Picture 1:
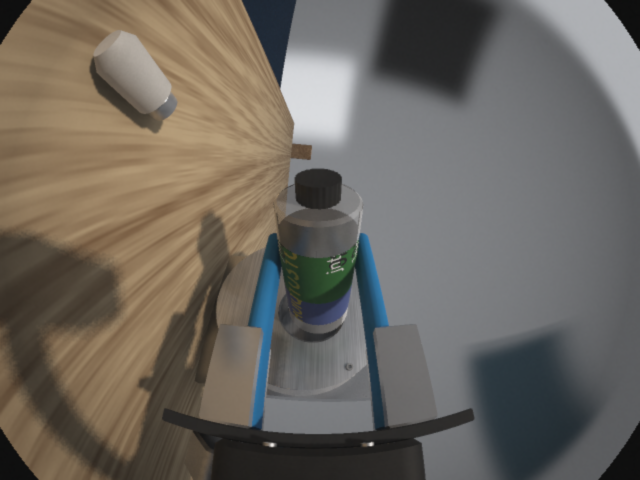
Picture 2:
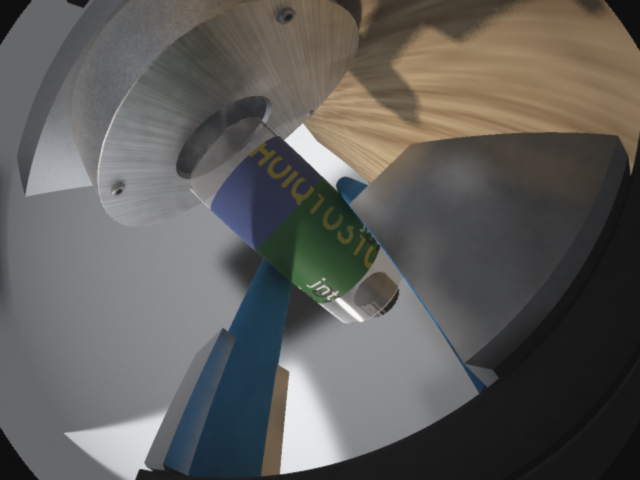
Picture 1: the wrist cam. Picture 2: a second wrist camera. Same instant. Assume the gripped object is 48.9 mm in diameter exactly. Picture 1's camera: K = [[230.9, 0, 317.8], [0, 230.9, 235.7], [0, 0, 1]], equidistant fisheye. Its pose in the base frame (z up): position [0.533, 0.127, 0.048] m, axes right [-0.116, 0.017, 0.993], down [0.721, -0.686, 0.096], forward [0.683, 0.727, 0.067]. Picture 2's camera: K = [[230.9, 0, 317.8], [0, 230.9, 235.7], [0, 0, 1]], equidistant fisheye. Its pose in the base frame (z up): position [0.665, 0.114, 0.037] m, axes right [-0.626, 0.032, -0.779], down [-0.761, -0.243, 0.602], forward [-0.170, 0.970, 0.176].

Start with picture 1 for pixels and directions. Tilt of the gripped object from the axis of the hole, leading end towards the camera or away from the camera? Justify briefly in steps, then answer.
Leading end at (318, 309)
50 mm back along its center line: (318, 269)
If it were straight, that would be at (326, 274)
The difference has a component of 3.4 px away from the camera
At about 1.14 px/mm, that's 3.4 / 1.14 = 3.0 mm
Its back end leans asin(3.0 / 50) = 3° that way, so its leading end points towards the camera
Answer: towards
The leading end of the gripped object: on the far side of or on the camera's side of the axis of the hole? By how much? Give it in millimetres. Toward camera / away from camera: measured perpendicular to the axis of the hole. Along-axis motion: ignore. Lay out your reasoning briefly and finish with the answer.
Picture 1: leading end at (318, 309), hole at (311, 311)
Picture 2: leading end at (223, 153), hole at (225, 139)
Let g be the gap along the axis, d the offset away from picture 1's camera, and s the offset to the right in picture 1
s ≈ 5.1 mm
In picture 1 it looks 3.0 mm out along the axis: 0.47 g + 0.88 d - 0.02 s = 3.0
In picture 2 it looks 4.6 mm out along the axis: 0.92 g + 0.39 d + 0.02 s = 4.6
Solving: g = 4.4 mm, d = 1.2 mm
Answer: far side, 1.2 mm
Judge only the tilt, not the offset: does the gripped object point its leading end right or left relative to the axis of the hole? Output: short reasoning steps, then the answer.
Leading end at (318, 309)
50 mm back along its center line: (318, 269)
If it were straight, that would be at (326, 274)
The difference has a component of 9.4 px left
At about 1.46 px/mm, that's 9.4 / 1.46 = 6.4 mm
Its back end leans asin(6.4 / 50) = 7° that way, so its leading end points right
Answer: right
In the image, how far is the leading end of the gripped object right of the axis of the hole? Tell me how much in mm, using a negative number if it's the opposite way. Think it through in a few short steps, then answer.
Leading end at (318, 309), hole at (311, 311)
Gap along the axis ≈ 4.4 mm
Pushed straight in, it lands at (317, 311)
Its miss has a component of 5.9 px right
Scale that way ≈ 1.16 px/mm
Offset = 5.9 / 1.16 = 5.1 mm
Answer: +5.1
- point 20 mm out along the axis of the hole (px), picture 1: (314, 300)
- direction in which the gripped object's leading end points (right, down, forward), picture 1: [0.00, 0.78, 0.63]
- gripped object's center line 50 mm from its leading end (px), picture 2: (296, 220)
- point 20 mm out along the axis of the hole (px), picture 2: (249, 168)
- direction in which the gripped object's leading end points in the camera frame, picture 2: [-0.71, -0.66, -0.23]
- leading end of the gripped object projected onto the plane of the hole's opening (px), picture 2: (218, 147)
